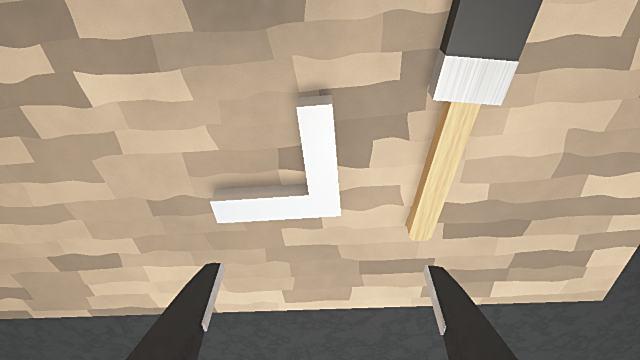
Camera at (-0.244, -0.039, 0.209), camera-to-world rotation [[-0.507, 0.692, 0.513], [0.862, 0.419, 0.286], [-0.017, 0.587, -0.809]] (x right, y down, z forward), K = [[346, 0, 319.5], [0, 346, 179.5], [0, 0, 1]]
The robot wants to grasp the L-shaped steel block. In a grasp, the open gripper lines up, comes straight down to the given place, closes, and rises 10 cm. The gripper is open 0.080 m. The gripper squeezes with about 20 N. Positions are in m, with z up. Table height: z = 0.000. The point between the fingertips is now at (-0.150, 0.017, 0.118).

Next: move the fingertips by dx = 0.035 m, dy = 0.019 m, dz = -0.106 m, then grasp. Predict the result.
It's held firmly, and lifts cleanly.
